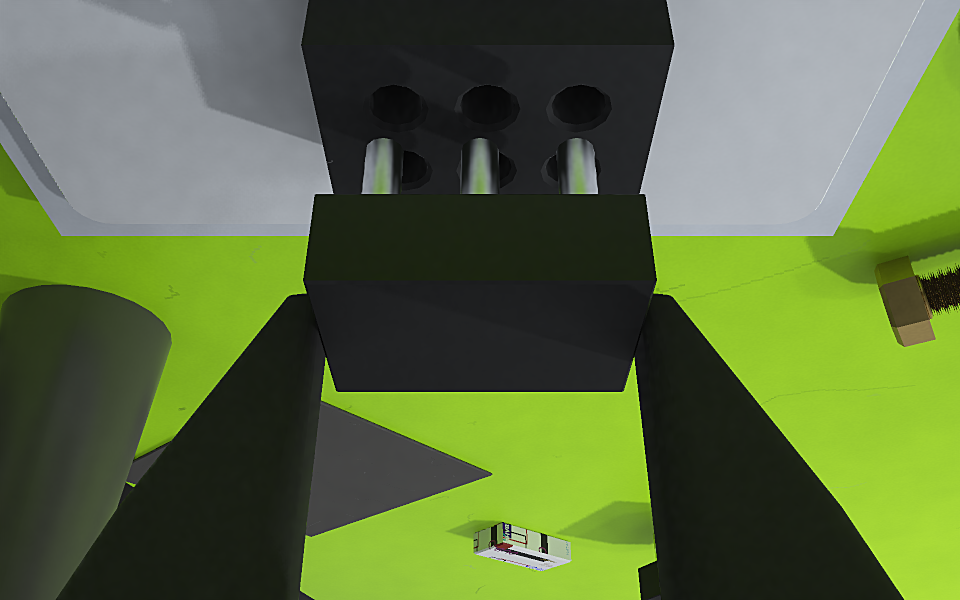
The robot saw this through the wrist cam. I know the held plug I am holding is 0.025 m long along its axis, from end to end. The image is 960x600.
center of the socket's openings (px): [486, 141]
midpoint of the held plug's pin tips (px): [479, 182]
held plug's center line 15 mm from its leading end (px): [479, 276]
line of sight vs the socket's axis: 46°
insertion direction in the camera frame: [0.00, -0.84, 0.55]
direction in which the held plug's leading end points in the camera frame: [0.00, -0.84, 0.55]
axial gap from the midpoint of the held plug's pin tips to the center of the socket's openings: 8 mm
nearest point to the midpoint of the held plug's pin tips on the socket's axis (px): [487, 183]
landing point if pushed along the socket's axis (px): [480, 140]

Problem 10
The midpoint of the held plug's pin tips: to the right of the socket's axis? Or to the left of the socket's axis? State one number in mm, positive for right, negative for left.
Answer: -1

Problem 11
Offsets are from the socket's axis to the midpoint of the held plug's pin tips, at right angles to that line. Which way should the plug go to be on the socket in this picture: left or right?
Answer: right

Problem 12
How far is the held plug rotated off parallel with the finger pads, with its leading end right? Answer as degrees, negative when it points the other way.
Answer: 0

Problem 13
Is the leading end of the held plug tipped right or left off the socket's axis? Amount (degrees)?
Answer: 0°
